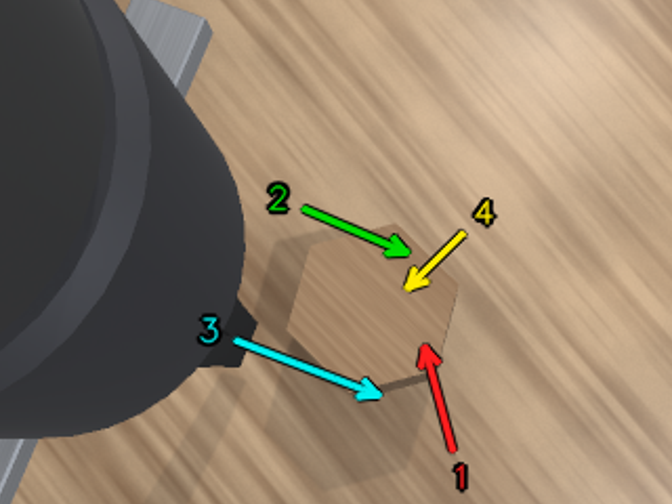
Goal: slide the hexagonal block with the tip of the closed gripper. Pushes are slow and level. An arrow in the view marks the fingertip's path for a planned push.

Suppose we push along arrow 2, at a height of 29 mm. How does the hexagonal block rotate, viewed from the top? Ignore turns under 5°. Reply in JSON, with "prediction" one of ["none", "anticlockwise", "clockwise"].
{"prediction": "clockwise"}
